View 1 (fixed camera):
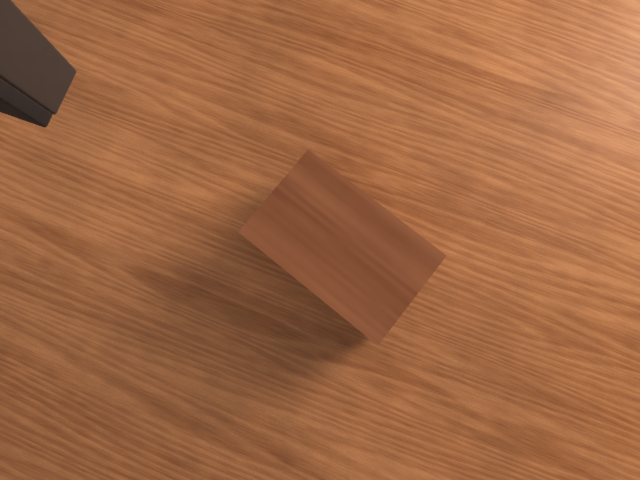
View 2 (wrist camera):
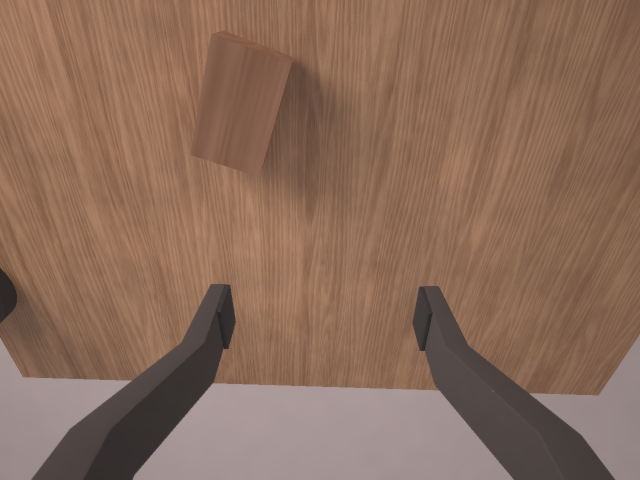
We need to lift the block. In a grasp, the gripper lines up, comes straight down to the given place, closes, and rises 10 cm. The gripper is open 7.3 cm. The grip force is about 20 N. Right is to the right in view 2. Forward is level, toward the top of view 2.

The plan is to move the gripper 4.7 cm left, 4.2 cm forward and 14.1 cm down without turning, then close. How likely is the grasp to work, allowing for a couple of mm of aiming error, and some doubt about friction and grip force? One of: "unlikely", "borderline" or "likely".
borderline

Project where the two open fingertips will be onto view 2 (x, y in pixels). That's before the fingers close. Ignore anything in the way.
[197, 110] and [308, 110]
